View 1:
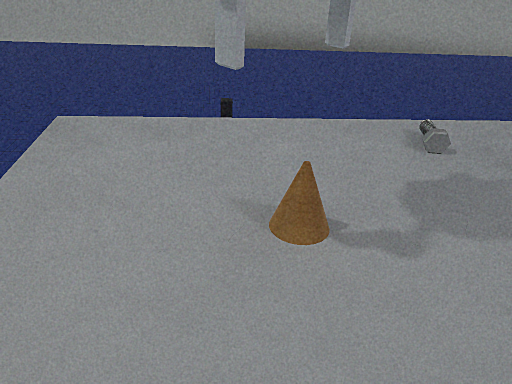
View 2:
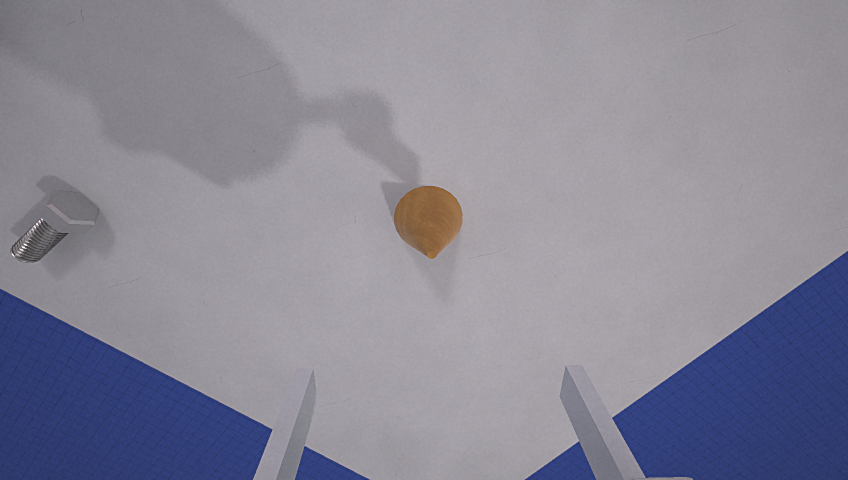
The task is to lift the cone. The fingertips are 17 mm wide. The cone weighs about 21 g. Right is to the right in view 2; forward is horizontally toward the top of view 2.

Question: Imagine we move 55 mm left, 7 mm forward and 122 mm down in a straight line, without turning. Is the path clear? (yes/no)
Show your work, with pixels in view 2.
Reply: Path of the gripper's tip: (439, 379) to (348, 242)
Height above the table: 123 mm to 1 mm
After 106 mm, a finger hits the cone at (441, 250).
Answer: no
